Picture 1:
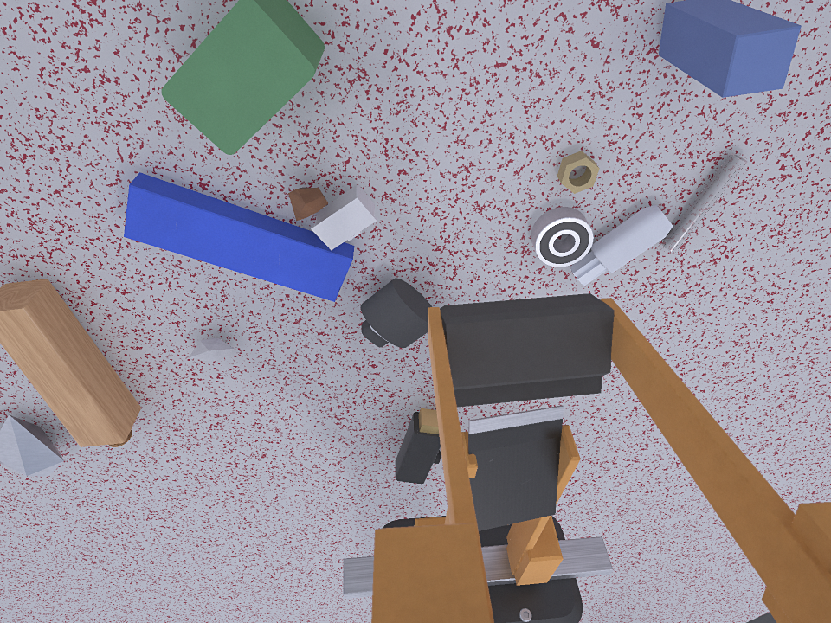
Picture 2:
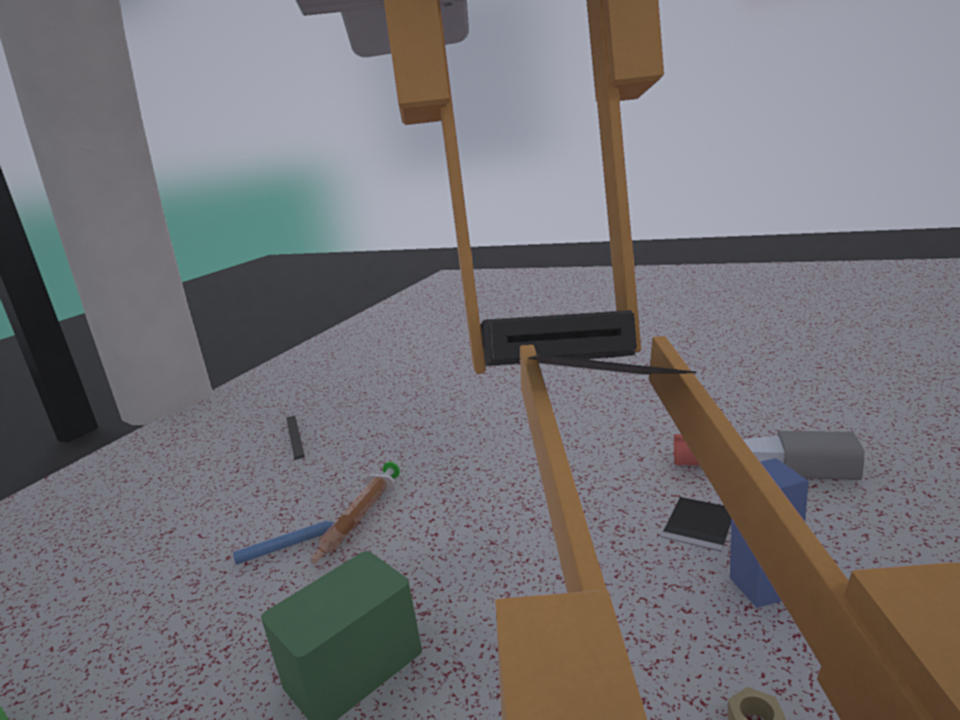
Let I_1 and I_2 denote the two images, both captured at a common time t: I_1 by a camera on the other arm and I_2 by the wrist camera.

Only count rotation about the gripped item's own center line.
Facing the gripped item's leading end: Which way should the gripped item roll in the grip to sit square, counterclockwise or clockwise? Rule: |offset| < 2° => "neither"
clockwise
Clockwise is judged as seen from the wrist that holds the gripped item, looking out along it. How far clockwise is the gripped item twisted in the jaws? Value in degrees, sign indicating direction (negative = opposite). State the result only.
10
